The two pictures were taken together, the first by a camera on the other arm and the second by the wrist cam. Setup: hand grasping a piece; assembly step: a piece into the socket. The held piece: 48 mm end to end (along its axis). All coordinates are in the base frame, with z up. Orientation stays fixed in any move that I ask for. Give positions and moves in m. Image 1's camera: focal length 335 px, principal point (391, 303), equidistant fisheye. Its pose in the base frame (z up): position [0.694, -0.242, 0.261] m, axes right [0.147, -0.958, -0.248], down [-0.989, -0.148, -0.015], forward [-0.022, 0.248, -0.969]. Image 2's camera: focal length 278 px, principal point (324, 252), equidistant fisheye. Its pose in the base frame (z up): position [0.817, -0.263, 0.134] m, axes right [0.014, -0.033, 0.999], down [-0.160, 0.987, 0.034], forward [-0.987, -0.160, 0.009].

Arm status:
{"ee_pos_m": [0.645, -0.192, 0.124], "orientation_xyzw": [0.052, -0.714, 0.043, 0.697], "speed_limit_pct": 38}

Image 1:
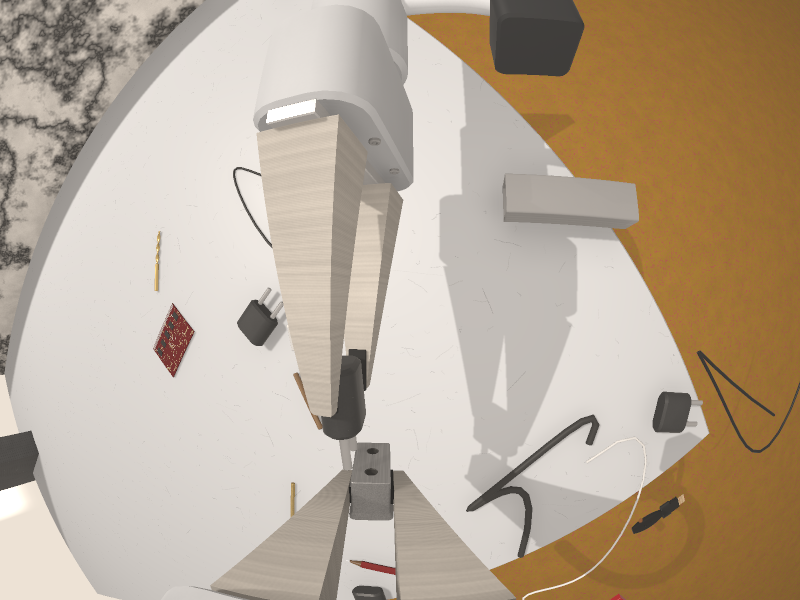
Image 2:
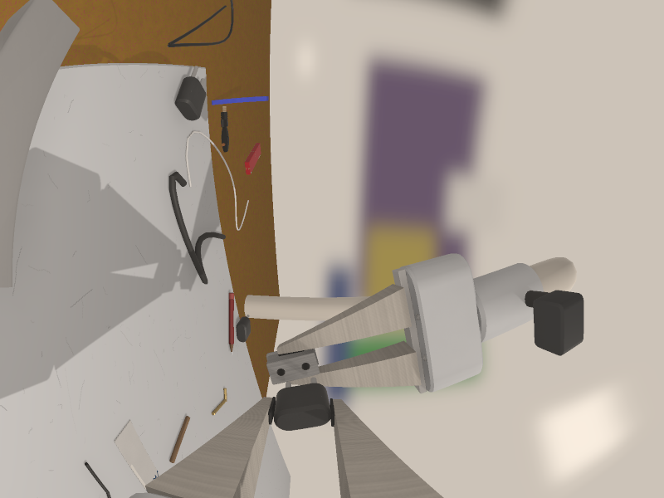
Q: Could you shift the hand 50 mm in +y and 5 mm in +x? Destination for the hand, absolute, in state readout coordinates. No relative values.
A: [0.650, -0.142, 0.124]

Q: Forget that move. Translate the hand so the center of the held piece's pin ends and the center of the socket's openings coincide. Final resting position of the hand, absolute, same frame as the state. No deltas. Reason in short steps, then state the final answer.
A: Now at [0.645, -0.192, 0.124]
Move by [-0.001, -0.009, -0.006]
x: 0.645 - 0.001 = 0.644
y: -0.192 - 0.009 = -0.201
z: 0.124 - 0.006 = 0.118
Answer: [0.644, -0.201, 0.118]
